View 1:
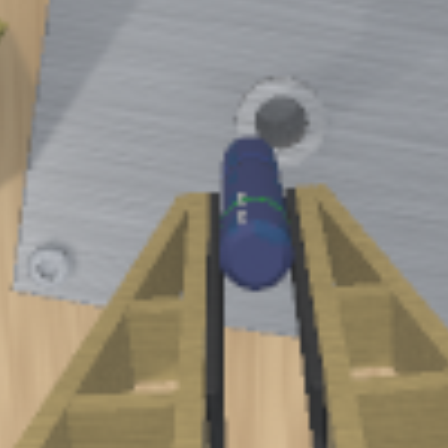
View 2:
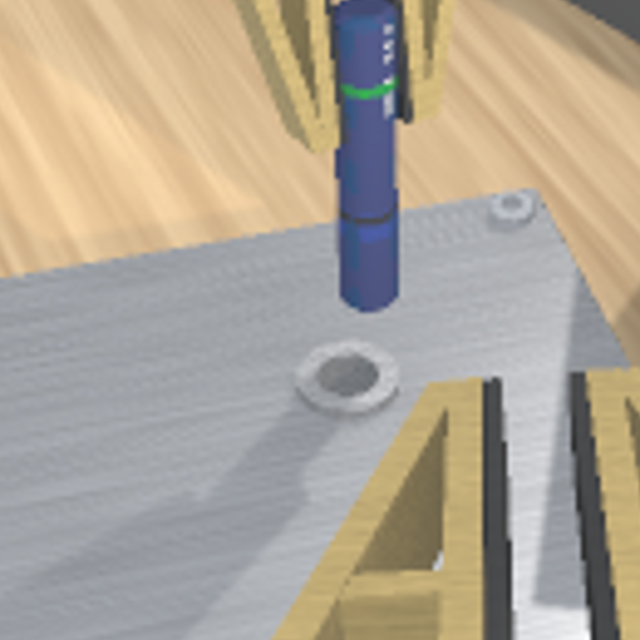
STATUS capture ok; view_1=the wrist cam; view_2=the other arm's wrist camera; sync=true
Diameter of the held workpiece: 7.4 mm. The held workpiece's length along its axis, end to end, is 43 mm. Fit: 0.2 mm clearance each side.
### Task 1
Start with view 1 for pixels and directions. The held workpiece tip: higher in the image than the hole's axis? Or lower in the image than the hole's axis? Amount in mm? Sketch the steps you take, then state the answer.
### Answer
Tip at (249, 160), hole at (281, 122)
Gap along the axis ≈ 8.0 mm
Pushed straight in, it lands at (248, 148)
Its miss has a component of 25.4 px toward the bottom of the picture
Scale that way ≈ 6.79 px/mm
Offset = 25.4 / 6.79 = 3.7 mm
Answer: Lower, 3.7 mm
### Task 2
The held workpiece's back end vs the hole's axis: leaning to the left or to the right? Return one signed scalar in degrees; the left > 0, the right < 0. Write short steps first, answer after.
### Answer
Tip at (249, 160)
30 mm back along its center line: (253, 222)
If it were straight, that would be at (253, 222)
The difference has a component of 0.0 px to the left
At about 9.12 px/mm, that's 0.0 / 9.12 = 0.0 mm
Its back end leans asin(0.0 / 30) = 0° that way
Answer: 0
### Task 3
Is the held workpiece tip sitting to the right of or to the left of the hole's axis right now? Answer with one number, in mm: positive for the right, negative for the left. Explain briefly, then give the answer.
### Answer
Tip at (249, 160), hole at (281, 122)
Gap along the axis ≈ 8.0 mm
Pushed straight in, it lands at (248, 148)
Its miss has a component of 32.2 px to the left
Scale that way ≈ 6.94 px/mm
Offset = 32.2 / 6.94 = 4.6 mm
Answer: -4.6
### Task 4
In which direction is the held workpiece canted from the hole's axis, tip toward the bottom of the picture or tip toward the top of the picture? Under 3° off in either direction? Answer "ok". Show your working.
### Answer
Tip at (249, 160)
30 mm back along its center line: (253, 222)
If it were straight, that would be at (253, 222)
The difference has a component of 0.0 px toward the bottom of the picture
At about 8.73 px/mm, that's 0.0 / 8.73 = 0.0 mm
Its back end leans asin(0.0 / 30) = 0° that way
Answer: ok
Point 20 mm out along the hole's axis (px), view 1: (288, 153)
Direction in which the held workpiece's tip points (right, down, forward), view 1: [0.01, -0.16, 0.99]
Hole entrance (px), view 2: (348, 374)
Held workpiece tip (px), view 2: (369, 298)
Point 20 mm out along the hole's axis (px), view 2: (344, 250)
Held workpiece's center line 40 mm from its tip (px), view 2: (363, 27)
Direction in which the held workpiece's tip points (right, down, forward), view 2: [-0.02, 0.79, 0.61]
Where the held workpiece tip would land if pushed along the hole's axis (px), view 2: (370, 346)
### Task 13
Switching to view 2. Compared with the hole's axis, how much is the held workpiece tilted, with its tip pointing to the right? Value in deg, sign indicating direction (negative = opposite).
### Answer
0
